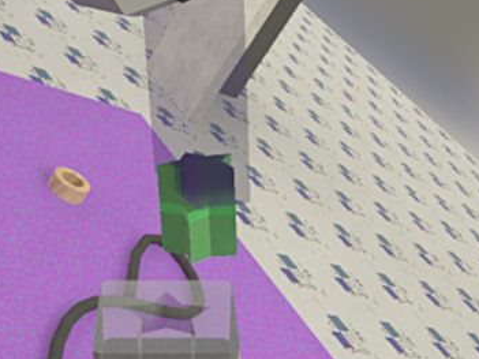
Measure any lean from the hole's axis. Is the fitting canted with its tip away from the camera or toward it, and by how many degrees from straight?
Tip toward the camera, 4°
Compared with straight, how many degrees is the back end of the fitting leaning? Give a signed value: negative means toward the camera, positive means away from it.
+4°
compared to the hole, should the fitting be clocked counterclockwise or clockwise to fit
clockwise
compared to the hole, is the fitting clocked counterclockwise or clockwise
counterclockwise
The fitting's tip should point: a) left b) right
a
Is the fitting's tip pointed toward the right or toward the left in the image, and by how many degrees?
Toward the right, 4°
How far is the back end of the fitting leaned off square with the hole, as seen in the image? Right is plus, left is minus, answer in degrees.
-4°
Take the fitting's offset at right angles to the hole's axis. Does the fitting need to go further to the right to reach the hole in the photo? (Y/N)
N
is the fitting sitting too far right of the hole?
yes
